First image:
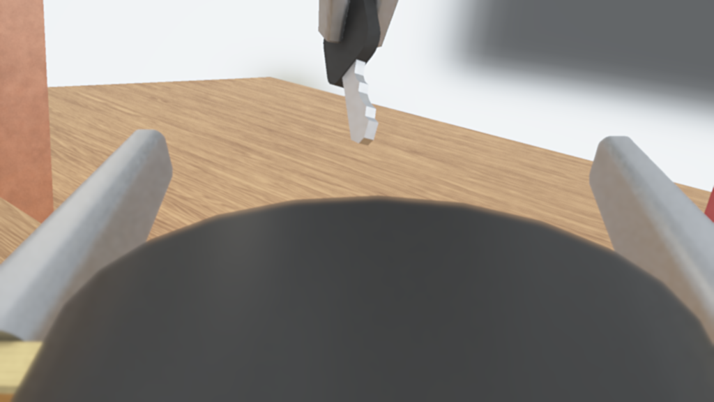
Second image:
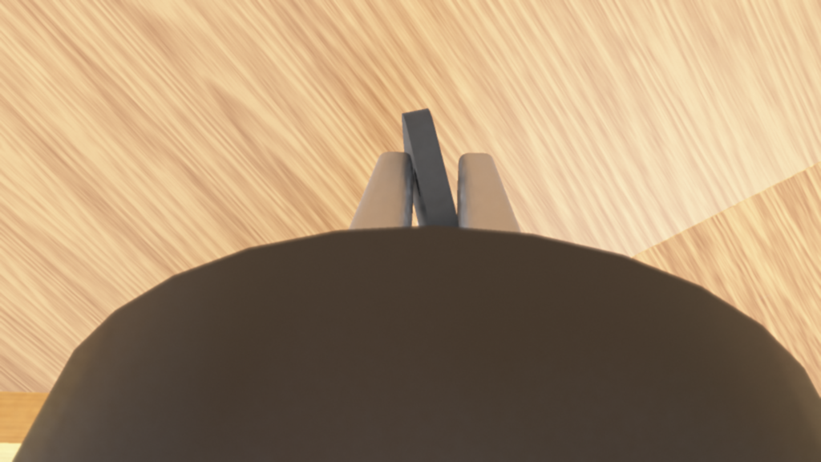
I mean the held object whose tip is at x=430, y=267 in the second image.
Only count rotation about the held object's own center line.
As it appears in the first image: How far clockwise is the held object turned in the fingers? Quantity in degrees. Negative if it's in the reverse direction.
14
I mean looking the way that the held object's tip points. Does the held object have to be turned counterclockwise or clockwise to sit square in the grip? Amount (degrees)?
Clockwise, 14 degrees
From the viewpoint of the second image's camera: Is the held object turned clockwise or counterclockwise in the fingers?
Counterclockwise
